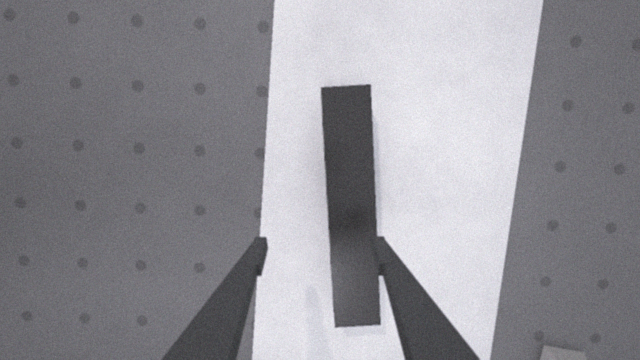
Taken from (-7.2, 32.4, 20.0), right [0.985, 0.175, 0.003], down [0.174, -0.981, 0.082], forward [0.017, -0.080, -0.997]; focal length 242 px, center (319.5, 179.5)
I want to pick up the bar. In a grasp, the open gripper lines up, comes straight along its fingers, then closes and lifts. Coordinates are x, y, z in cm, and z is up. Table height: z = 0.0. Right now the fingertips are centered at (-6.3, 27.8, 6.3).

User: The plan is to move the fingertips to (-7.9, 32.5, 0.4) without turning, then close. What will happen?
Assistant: A finger hits the bar on the way in.
